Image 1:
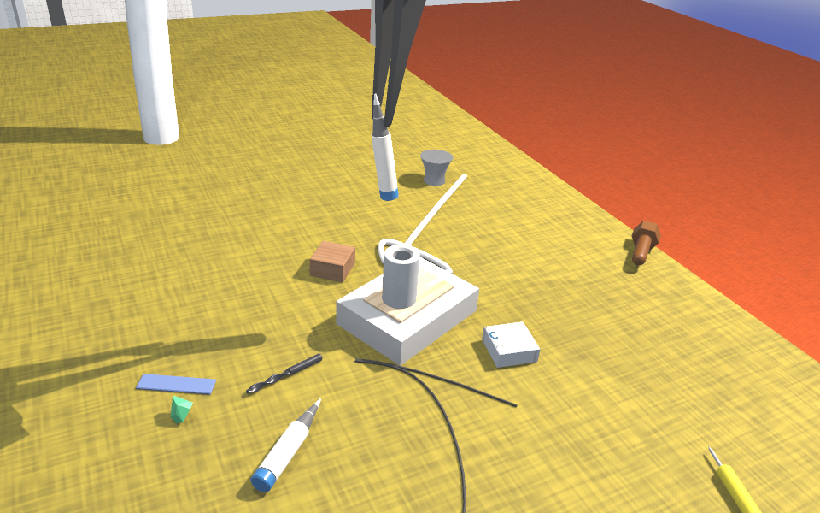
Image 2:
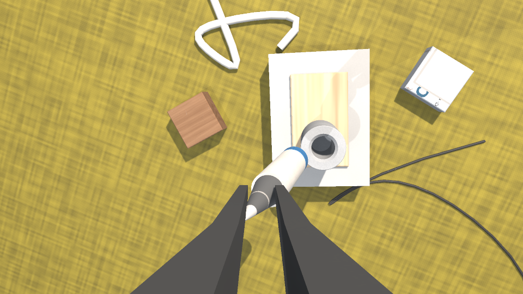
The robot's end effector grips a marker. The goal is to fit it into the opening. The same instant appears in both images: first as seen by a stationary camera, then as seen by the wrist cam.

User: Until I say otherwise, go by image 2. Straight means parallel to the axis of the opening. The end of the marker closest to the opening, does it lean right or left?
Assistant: It leans right.

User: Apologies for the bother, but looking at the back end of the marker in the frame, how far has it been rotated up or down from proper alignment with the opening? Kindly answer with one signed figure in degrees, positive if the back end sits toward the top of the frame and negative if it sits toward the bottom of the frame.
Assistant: -3.6°

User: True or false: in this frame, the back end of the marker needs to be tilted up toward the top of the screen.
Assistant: True

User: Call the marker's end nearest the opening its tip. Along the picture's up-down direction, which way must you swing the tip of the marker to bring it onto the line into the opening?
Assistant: Downward

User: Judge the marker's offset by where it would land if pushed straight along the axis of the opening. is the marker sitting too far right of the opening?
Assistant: no
